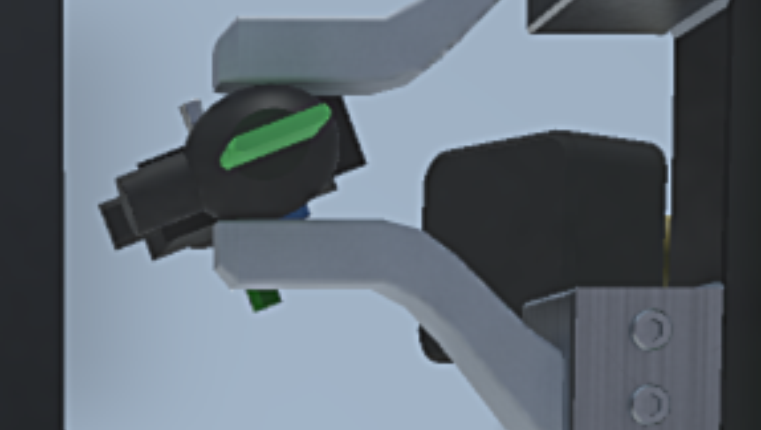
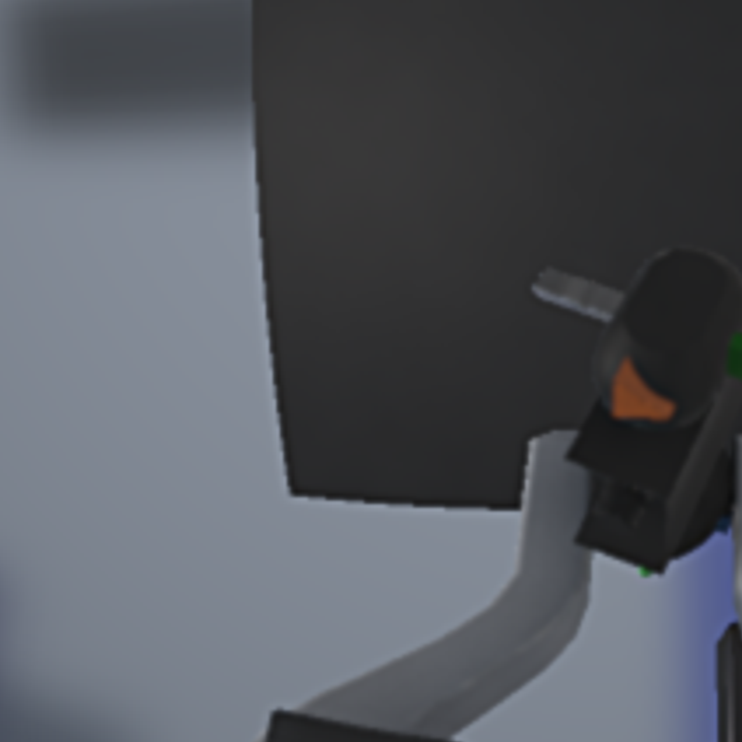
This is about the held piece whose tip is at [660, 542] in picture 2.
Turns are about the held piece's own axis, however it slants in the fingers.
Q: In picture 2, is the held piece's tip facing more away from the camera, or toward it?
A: away

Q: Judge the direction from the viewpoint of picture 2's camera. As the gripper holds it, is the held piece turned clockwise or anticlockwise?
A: clockwise

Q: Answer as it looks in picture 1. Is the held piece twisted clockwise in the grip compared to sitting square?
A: no

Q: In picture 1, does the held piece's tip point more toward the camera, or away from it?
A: toward

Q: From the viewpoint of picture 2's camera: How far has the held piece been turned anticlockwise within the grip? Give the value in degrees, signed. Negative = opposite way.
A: -21

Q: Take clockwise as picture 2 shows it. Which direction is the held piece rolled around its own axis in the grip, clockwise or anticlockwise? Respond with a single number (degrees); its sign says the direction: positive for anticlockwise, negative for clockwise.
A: -21
